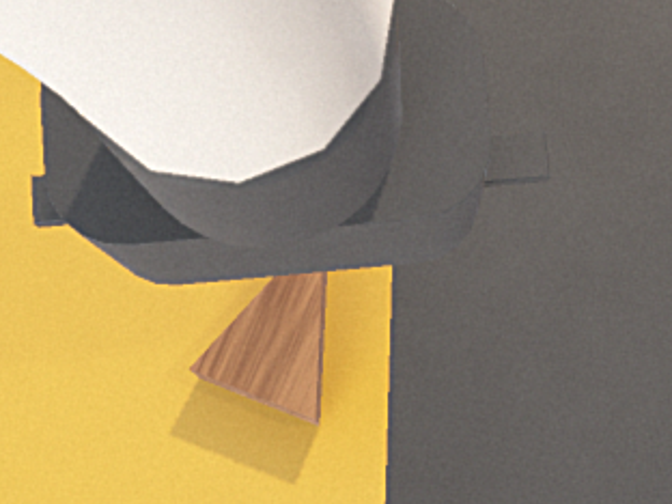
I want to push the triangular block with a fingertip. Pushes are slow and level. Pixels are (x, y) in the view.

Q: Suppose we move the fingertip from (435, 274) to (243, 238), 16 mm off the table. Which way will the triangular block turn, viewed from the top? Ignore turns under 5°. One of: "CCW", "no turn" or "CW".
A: CCW
